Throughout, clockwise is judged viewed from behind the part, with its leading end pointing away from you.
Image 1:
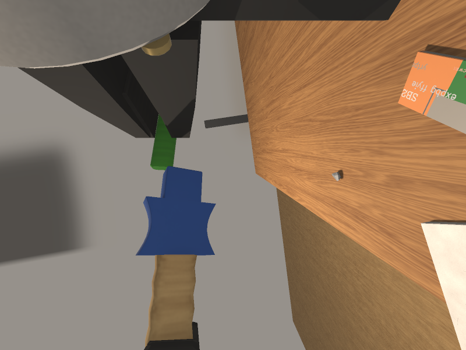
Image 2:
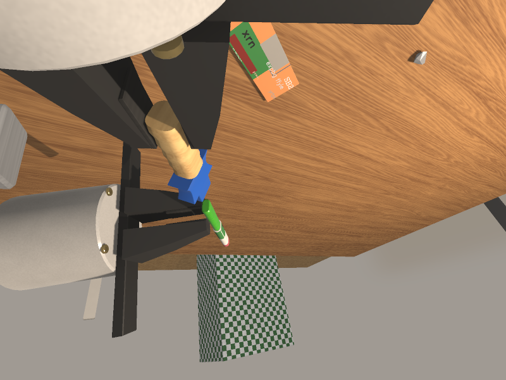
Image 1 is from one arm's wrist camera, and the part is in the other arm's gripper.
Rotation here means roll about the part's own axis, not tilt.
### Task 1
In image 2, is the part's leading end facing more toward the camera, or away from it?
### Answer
away
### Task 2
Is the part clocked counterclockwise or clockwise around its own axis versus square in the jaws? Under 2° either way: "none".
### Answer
clockwise
